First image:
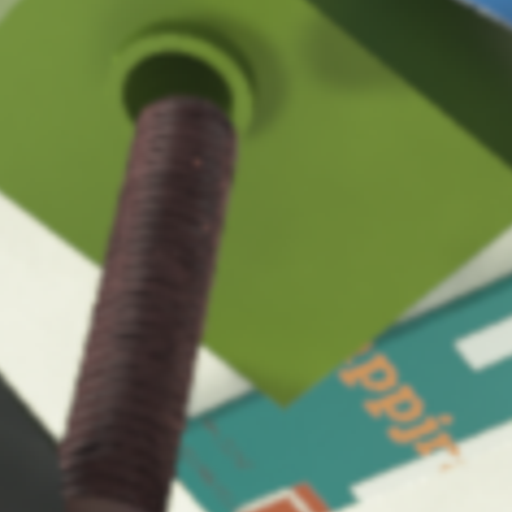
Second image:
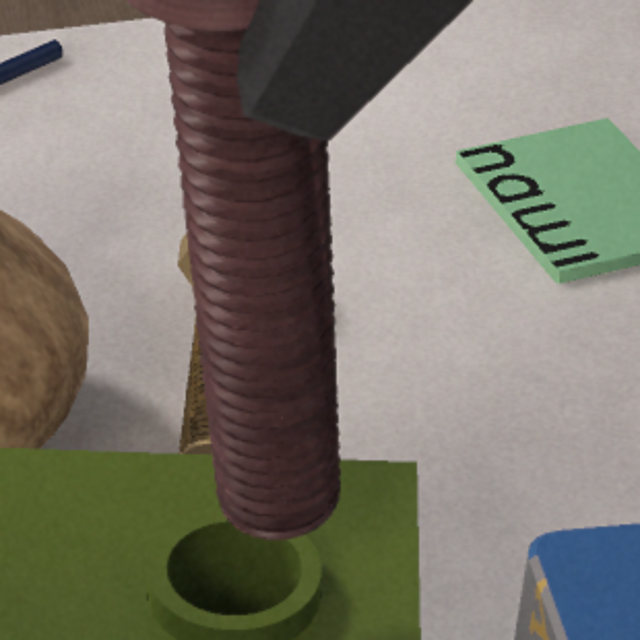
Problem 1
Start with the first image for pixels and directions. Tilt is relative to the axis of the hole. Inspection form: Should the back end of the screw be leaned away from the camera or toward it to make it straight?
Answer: The back end should be leaned 6° toward the camera.
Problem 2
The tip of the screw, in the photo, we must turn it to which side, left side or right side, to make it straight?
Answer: right
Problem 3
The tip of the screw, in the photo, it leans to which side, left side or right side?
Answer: left
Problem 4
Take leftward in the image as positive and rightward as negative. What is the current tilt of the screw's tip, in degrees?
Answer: 6°
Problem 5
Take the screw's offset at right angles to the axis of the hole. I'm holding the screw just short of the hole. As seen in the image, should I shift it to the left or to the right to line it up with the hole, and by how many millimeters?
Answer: To the left, 2.0 mm
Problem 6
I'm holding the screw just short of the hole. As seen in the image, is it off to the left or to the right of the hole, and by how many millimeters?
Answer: To the right, 2.0 mm
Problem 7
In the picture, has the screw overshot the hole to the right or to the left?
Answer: It has overshot to the right.
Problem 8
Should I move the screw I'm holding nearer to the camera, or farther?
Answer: I should move it farther.
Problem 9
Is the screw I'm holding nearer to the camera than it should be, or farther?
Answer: It's nearer than it should be.
